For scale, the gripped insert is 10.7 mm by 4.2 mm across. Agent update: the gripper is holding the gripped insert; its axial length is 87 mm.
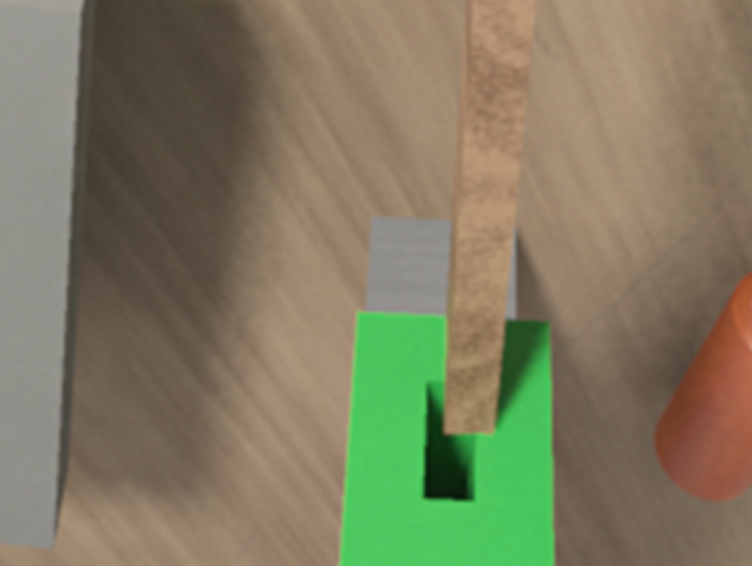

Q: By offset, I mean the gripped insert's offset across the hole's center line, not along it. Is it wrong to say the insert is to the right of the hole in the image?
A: No
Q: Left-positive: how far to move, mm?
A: 1.2 mm
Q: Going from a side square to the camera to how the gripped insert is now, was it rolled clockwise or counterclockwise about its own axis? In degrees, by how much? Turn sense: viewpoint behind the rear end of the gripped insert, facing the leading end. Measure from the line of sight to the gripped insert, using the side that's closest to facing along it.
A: 4 degrees counterclockwise
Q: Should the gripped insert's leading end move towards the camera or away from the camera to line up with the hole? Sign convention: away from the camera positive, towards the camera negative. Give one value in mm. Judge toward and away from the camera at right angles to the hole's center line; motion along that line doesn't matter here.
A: -6.0
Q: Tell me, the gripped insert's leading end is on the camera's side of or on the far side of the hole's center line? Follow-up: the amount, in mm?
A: 6.0 mm to the far side
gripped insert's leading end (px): [468, 376]
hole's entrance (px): [450, 439]
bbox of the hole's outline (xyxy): [421, 380, 476, 502]
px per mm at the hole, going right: 11.7
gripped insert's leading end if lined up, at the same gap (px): [450, 439]
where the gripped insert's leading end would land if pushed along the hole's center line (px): [468, 377]
